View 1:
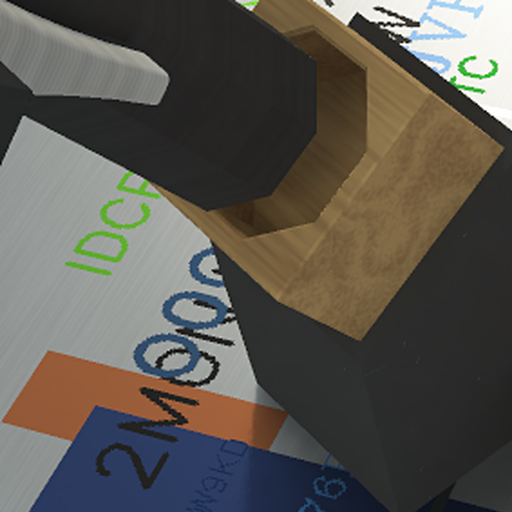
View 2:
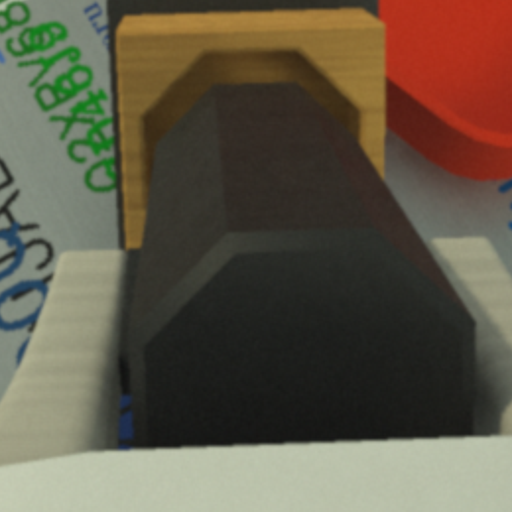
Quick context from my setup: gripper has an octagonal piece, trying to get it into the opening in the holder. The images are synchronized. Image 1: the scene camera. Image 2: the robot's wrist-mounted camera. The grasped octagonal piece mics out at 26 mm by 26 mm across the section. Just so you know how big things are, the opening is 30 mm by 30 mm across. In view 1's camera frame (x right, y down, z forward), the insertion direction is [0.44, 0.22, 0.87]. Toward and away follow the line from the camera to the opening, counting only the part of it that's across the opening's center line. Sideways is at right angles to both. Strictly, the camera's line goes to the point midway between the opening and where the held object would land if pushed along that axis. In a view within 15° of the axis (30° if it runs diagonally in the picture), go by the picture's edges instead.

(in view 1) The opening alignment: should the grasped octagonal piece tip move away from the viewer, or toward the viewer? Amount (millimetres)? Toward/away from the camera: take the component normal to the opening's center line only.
0.1 mm toward
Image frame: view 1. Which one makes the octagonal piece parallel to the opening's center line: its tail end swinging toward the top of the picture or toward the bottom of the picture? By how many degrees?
0°
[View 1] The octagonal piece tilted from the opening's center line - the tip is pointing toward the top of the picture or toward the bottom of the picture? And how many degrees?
0°
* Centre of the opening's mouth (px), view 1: (275, 132)
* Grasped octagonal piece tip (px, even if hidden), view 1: (244, 121)
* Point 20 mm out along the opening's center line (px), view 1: (190, 79)
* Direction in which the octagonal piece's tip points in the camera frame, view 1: [0.45, 0.22, 0.87]
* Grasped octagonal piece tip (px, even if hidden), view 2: (256, 178)
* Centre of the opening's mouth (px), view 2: (253, 160)
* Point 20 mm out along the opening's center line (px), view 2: (262, 197)
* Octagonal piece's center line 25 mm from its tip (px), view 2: (268, 232)
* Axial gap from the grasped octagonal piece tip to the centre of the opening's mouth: 6.7 mm
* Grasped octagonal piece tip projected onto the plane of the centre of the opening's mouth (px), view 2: (254, 166)
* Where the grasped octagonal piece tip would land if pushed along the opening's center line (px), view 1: (272, 138)
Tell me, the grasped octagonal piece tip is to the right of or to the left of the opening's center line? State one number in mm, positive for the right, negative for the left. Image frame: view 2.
0.0
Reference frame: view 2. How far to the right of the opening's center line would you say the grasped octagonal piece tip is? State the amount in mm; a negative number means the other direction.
0.0
